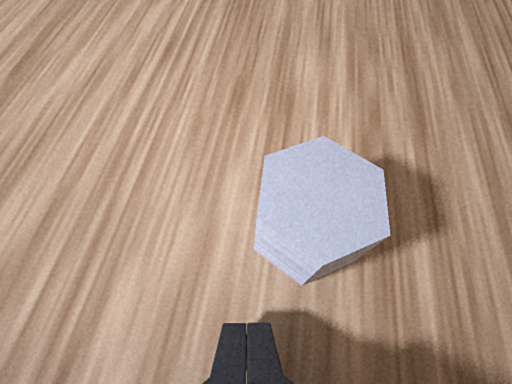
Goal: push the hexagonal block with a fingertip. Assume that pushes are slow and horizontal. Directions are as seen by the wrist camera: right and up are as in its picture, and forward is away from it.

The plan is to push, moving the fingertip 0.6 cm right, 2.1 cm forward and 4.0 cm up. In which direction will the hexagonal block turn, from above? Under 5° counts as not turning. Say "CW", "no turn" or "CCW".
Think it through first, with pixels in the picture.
The push goes from (246, 340) to (262, 211).
In the picture, it goes mostly up.
The center of mass is at (312, 213). Projected to the push's height, it's at (306, 223).
The push's line passes left of the center of mass.
Pushing up, left of the center of mass, turns it clockwise.
Answer: CW
